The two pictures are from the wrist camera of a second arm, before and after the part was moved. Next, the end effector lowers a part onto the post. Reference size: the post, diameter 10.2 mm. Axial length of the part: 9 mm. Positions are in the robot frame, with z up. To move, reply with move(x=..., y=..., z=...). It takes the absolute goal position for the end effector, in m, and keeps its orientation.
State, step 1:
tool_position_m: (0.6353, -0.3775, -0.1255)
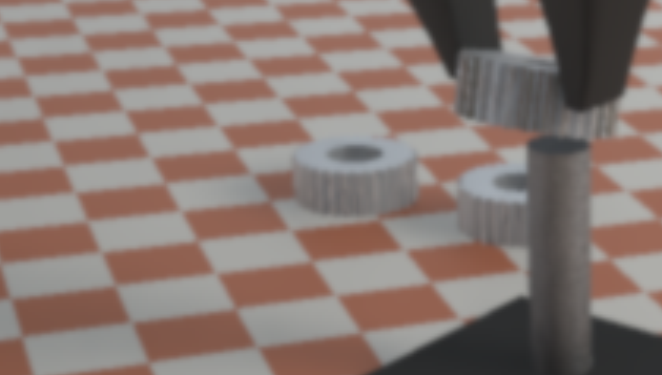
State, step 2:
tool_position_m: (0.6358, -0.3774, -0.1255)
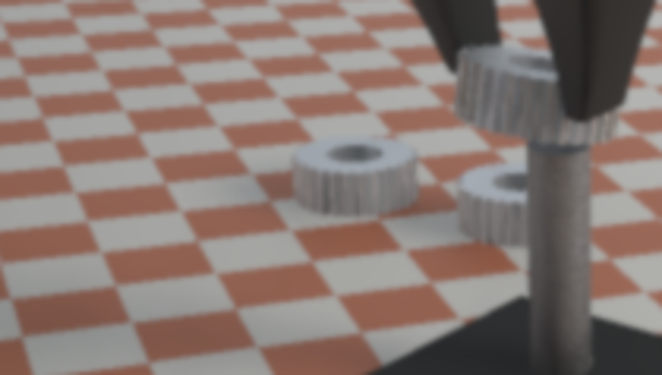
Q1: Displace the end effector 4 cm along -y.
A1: move(x=0.6358, y=-0.4174, z=-0.1255)
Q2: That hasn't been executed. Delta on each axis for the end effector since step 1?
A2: (0.0005, 0.0001, 0.0000)
